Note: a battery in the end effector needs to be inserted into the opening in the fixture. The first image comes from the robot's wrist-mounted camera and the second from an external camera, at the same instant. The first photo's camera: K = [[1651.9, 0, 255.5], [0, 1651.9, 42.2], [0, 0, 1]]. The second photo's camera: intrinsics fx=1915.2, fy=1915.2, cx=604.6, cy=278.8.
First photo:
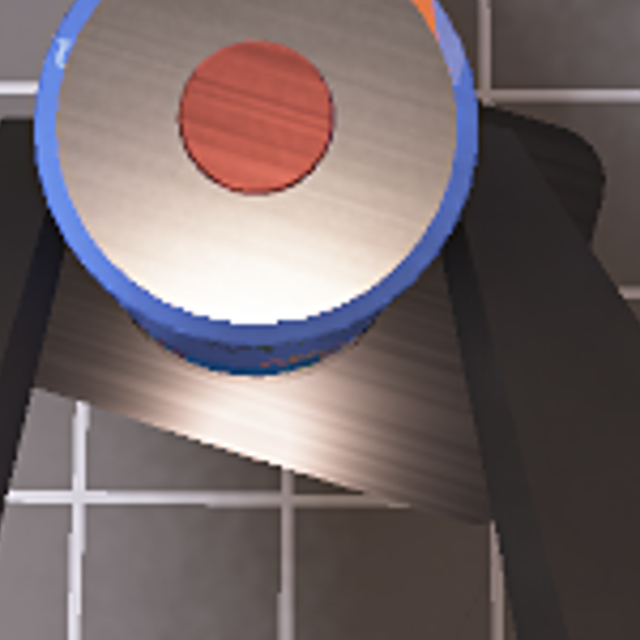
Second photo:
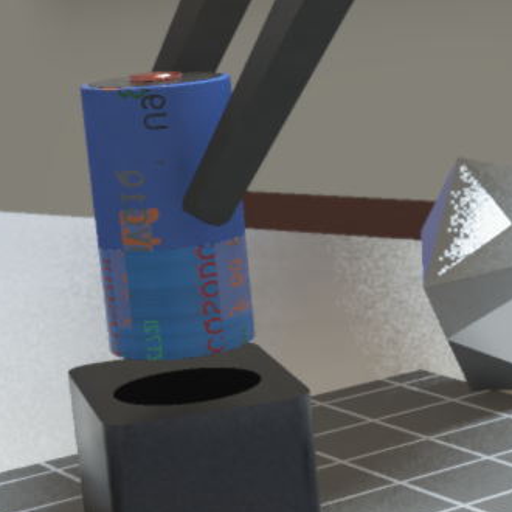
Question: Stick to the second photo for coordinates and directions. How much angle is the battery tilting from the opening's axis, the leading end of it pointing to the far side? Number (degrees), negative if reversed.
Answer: 0
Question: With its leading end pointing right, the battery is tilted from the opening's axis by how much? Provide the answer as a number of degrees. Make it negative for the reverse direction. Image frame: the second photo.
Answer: 0
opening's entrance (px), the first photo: [254, 236]
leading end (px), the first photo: [253, 224]
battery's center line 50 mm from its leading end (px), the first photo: [255, 145]
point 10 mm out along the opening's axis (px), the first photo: [254, 225]
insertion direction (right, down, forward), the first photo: [0.00, 0.24, 0.97]
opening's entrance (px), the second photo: [187, 385]
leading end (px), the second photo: [183, 343]
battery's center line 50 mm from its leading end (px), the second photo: [160, 128]
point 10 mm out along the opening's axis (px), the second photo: [183, 343]
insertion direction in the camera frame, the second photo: [0.06, 0.98, 0.20]
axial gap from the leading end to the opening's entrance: 10.1 mm
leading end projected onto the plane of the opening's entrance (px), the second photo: [187, 385]
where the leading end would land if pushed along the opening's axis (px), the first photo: [253, 235]
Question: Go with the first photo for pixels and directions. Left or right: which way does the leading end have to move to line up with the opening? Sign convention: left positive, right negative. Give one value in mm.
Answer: -0.1
